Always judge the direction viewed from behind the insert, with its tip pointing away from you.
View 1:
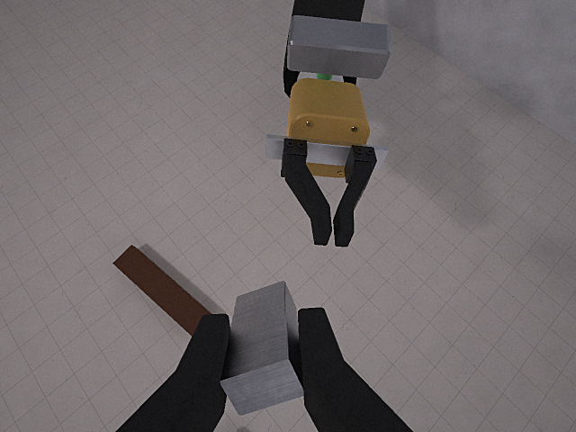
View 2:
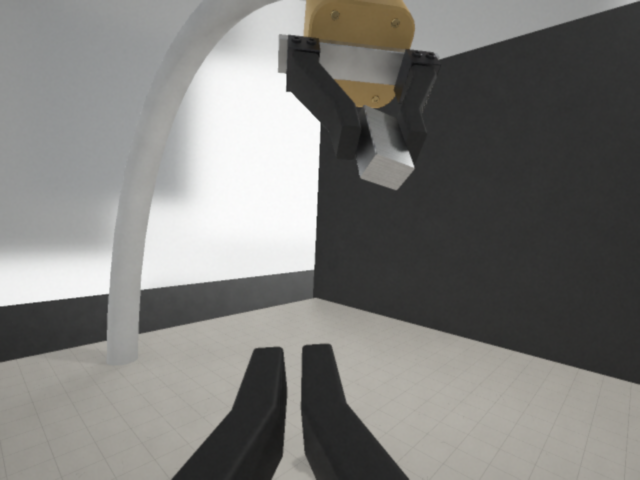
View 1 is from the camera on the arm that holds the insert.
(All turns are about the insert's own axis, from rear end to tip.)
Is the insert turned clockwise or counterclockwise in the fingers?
counterclockwise
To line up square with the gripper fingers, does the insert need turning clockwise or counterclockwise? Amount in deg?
18° clockwise
